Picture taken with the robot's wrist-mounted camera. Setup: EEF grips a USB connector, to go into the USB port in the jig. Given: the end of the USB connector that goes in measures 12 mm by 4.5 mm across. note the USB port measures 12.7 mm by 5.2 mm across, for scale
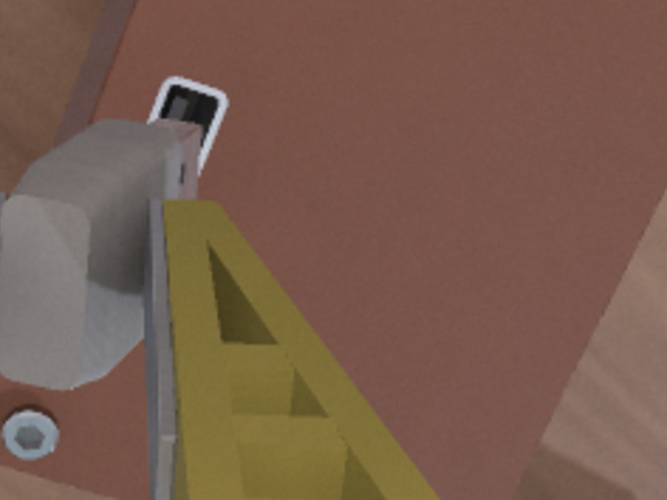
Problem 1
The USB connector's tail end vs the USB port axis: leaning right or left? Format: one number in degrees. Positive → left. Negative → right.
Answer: +19

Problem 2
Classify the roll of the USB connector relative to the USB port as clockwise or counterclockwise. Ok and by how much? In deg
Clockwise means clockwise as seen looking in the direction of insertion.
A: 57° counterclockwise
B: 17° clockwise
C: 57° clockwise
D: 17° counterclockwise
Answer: D

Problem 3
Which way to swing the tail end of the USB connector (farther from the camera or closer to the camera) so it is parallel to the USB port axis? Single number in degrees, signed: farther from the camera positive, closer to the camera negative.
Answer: +10

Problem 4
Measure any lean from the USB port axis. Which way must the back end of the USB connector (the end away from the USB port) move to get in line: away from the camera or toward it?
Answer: Away from the camera

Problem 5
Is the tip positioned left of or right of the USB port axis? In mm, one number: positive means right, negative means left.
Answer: -0.2
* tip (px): [174, 182]
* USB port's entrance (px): [174, 147]
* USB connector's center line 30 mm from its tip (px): [53, 283]
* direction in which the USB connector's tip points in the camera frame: [0.34, -0.20, 0.92]
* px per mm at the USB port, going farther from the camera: 9.5
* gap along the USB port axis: 8.5 mm
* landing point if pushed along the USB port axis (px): [172, 146]
